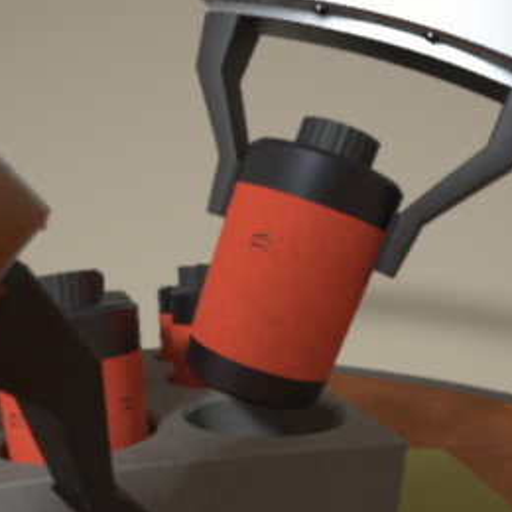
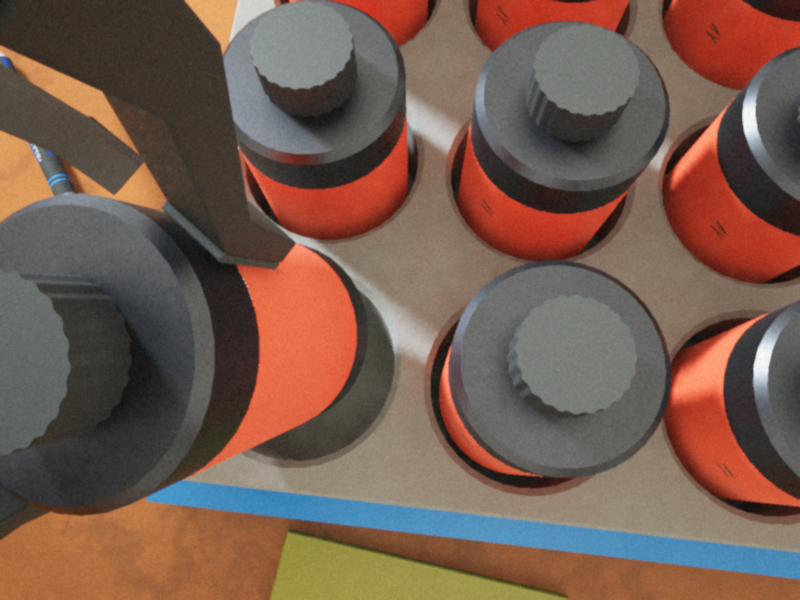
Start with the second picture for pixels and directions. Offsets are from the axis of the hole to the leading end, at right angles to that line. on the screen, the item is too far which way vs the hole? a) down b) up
b
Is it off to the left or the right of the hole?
left
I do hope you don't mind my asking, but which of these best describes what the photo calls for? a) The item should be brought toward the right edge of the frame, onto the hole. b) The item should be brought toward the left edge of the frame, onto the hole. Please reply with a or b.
a
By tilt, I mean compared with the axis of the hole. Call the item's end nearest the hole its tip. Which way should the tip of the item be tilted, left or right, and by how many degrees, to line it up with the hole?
Left, 13 degrees
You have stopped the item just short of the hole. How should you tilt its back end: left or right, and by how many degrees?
Right, 13°
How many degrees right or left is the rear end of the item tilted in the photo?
13° left.
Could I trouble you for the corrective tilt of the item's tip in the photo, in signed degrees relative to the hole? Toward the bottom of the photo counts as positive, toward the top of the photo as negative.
+14°
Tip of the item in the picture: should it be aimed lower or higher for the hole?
lower
